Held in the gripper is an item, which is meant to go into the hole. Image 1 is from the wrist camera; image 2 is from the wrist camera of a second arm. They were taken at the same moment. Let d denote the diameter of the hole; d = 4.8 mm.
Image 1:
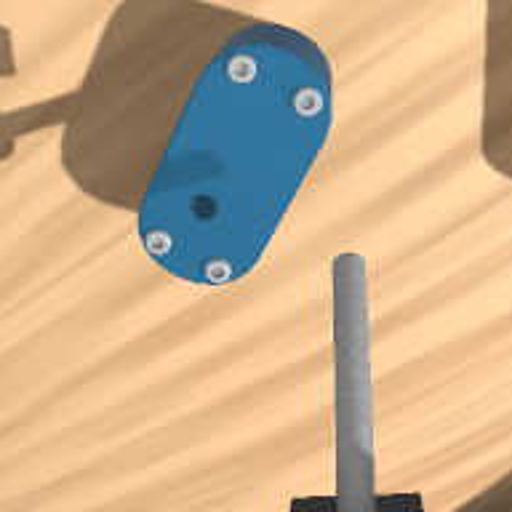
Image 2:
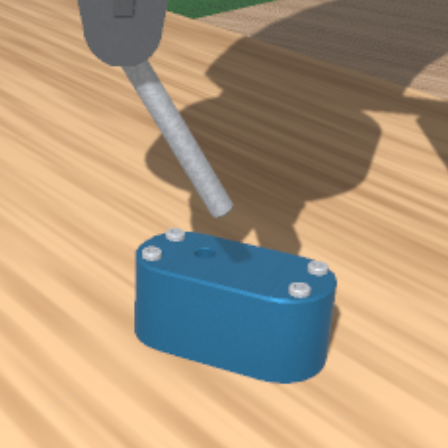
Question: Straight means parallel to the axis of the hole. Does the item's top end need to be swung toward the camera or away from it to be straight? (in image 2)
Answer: The top end needs to be swung away from the camera.

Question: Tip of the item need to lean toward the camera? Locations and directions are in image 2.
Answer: Yes

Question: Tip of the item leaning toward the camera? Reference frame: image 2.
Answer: No

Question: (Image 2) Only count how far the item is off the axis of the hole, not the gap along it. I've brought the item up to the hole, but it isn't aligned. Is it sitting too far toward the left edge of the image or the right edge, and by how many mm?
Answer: The right edge, 3 mm

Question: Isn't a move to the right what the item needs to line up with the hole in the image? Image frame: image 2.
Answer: No

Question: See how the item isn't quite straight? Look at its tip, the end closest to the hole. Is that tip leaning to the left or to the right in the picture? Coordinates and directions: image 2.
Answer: Right

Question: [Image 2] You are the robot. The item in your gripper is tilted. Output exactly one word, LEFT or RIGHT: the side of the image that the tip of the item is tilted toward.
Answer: RIGHT

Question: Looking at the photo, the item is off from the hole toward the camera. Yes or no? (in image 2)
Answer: Yes
